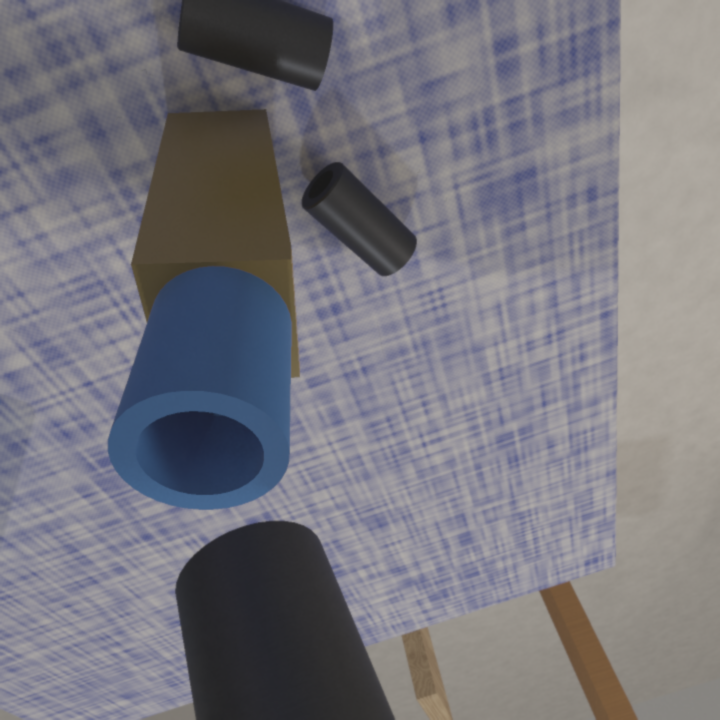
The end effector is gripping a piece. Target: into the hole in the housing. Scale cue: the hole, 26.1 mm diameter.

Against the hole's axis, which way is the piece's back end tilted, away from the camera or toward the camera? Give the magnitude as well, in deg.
7° toward
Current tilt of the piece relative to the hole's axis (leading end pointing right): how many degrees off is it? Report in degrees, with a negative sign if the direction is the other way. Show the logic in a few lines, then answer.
Leading end at x=252, y=573
20 mm back along its center line: x=284, y=685
If it were straight, that would be at x=244, y=699
The difference has a component of 38.5 px right
At about 6.89 px/mm, that's 38.5 / 6.89 = 5.6 mm
Its back end leans asin(5.6 / 20) = 16° that way, so its leading end points left
=> -16
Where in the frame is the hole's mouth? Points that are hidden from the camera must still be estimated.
x=200, y=456
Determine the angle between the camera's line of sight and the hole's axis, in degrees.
49
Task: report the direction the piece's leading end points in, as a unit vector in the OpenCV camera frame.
[-0.38, -0.54, 0.75]
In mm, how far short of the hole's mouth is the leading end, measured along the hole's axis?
27.6 mm
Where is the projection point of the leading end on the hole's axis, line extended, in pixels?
x=180, y=579
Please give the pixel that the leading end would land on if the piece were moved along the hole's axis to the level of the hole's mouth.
x=260, y=452
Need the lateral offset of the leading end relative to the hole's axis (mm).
12.2
